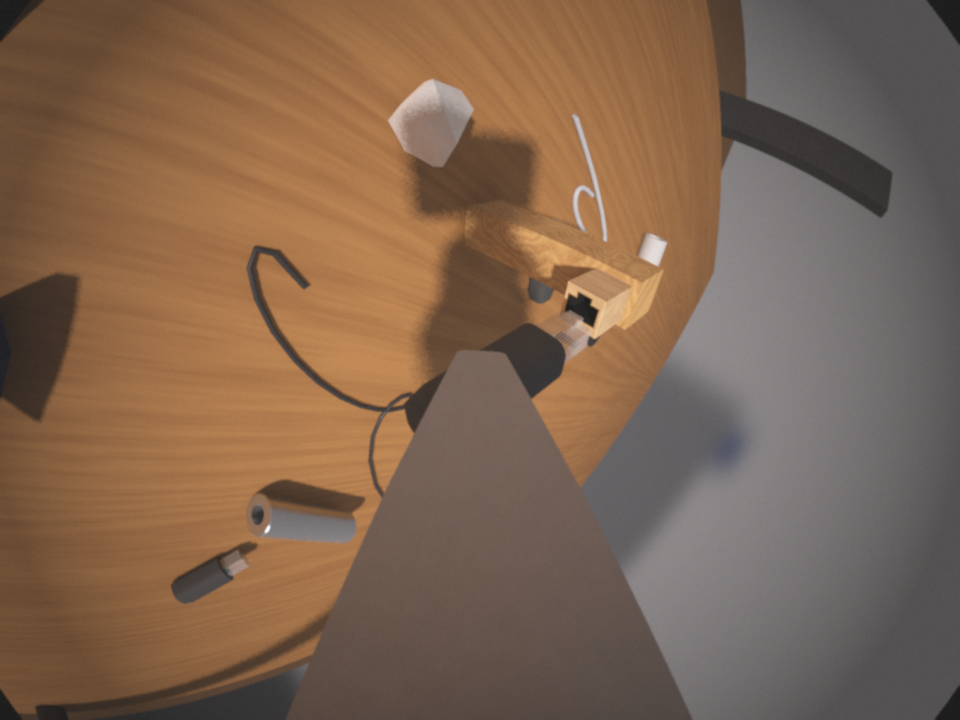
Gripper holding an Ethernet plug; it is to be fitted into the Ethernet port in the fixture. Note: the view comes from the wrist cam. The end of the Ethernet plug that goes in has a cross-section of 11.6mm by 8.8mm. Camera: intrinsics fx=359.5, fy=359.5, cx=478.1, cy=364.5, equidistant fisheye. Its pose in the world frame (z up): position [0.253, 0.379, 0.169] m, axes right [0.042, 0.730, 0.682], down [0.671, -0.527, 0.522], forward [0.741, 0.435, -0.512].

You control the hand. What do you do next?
Tilt the Ethernet plug's rear end 2.1° up in the image and 3.8° closer to the camera, pivoting on its tip. Move the Ethernet plug 3.6 mm up in the image and 2.3 mm farther from the camera. Then guide it straight in.
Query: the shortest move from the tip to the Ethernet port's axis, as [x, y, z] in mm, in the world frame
[-0.3, 0.0, -4.3]
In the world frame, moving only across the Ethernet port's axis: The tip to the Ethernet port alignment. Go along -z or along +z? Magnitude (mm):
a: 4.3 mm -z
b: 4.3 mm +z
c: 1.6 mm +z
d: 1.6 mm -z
a
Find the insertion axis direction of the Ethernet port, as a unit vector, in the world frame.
[0.16, 0.99, 0.00]
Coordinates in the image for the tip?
(573, 328)
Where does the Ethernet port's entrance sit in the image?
(581, 310)
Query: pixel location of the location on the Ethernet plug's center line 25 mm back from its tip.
(518, 366)
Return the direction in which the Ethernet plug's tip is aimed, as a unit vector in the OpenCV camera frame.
[0.74, -0.46, 0.49]
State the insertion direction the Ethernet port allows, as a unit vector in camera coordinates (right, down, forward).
[0.73, -0.41, 0.55]
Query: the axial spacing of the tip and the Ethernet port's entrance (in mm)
10.6 mm
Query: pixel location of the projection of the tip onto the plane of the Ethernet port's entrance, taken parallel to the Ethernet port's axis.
(591, 317)
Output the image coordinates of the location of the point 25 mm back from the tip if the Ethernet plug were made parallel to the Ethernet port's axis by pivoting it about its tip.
(519, 362)
